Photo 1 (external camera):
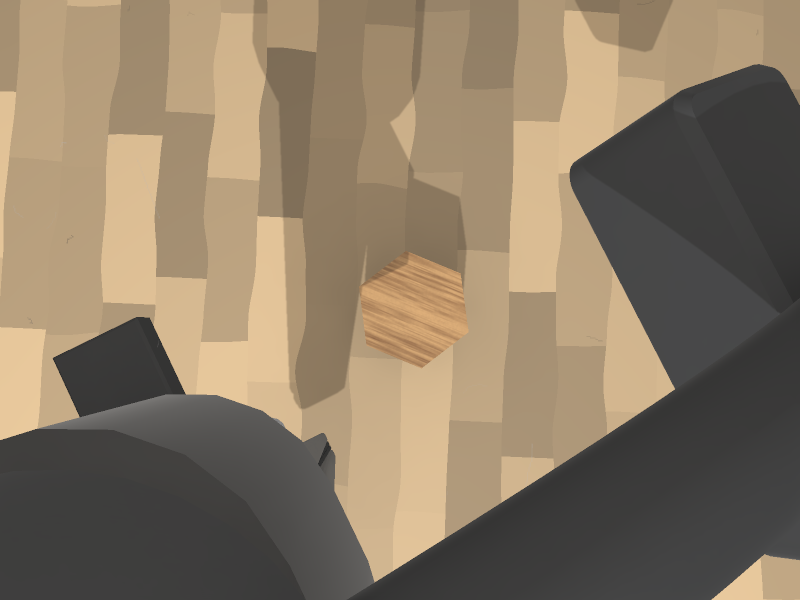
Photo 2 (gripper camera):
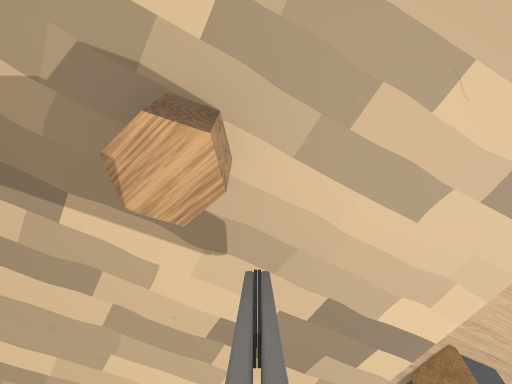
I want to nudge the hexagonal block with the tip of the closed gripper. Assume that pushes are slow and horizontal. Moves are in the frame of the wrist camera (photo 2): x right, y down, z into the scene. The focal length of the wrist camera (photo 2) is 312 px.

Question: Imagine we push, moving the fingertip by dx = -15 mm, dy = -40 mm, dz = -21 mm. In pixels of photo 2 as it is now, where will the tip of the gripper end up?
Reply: (211, 181)

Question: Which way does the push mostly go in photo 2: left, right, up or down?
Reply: up

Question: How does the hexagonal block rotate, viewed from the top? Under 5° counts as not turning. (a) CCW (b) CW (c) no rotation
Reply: a
